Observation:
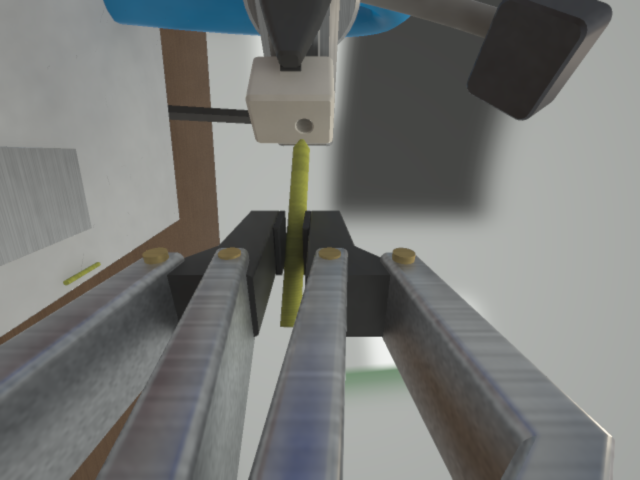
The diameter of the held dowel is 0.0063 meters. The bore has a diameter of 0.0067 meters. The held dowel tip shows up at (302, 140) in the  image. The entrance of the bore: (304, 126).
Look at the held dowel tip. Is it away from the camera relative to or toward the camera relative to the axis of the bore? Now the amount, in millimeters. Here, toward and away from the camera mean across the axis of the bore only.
toward, 2.4 mm
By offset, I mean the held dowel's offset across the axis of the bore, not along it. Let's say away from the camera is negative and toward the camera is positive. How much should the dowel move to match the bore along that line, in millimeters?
-2.4 mm
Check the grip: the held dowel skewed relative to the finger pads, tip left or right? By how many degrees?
right, 2°
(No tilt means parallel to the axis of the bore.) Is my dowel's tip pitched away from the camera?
No.
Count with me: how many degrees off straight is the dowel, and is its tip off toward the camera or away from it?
11 degrees, toward the camera.
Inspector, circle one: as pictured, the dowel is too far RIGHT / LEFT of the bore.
Left
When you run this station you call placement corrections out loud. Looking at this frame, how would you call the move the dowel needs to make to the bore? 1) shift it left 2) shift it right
2
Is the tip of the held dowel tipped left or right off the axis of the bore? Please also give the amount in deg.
right, 1°
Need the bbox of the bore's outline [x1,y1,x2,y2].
[296, 119, 312, 133]
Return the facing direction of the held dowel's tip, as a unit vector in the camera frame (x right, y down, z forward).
[0.03, -0.95, 0.31]
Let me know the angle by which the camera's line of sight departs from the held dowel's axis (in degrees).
53°
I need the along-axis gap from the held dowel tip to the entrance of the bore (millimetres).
10.7 mm
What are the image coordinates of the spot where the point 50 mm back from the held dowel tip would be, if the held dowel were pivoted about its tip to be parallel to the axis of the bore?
(296, 261)
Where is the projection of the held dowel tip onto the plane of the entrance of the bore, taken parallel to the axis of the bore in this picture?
(302, 121)
